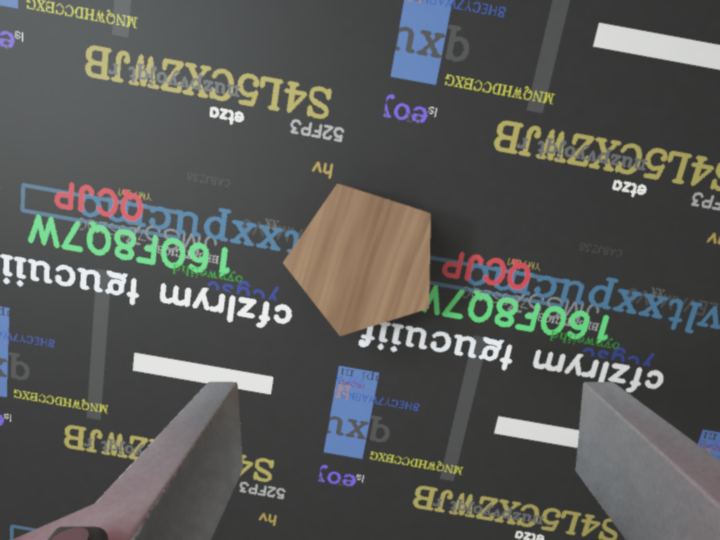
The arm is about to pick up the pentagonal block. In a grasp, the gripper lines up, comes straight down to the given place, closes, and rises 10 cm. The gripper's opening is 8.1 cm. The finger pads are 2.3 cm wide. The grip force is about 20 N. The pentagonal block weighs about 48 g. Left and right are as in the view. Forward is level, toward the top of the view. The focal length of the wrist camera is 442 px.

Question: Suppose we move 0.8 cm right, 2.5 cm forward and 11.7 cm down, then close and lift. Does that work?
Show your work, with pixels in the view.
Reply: Open fingertips: (322, 253) and (488, 252)
Their height above the table: 0.4 cm
Way in: a finger hits the pentagonal block at (317, 285).
Answer: No
